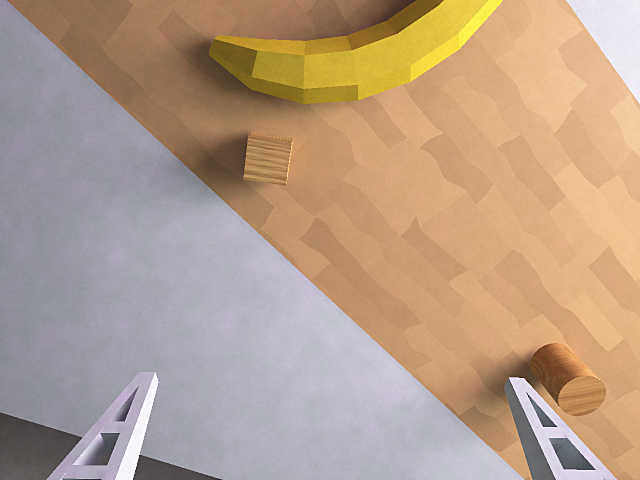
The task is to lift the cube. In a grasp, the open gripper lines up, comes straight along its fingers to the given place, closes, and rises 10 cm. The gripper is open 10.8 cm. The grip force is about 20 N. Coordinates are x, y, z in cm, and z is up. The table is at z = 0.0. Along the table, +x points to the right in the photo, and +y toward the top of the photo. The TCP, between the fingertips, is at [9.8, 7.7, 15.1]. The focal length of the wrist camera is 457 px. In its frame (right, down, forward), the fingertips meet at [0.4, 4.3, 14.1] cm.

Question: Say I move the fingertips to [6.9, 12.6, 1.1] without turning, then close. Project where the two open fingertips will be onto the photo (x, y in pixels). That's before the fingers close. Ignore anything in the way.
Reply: [173, 152] and [366, 158]

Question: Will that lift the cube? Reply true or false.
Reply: true

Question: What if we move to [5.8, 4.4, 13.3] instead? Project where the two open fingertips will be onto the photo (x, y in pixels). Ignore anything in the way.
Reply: [71, 426] and [368, 429]

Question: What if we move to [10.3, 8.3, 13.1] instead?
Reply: [186, 326] and [499, 332]

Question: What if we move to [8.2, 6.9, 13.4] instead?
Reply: [128, 367] and [439, 372]

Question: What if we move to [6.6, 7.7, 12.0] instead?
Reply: [95, 328] and [388, 333]

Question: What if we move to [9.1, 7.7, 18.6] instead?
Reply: [76, 467] and [533, 471]

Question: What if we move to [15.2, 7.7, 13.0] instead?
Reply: [330, 339] and [632, 345]

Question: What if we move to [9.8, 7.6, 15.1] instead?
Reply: [157, 378] and [506, 383]
